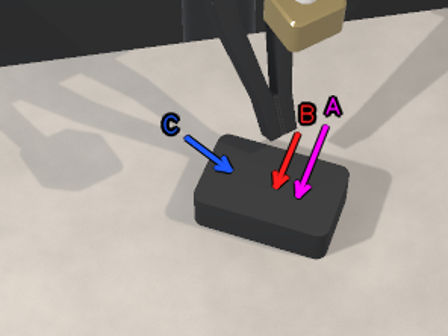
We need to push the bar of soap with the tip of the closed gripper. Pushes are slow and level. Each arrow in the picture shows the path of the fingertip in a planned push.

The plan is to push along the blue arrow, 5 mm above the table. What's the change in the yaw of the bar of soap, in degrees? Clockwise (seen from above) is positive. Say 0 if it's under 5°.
0
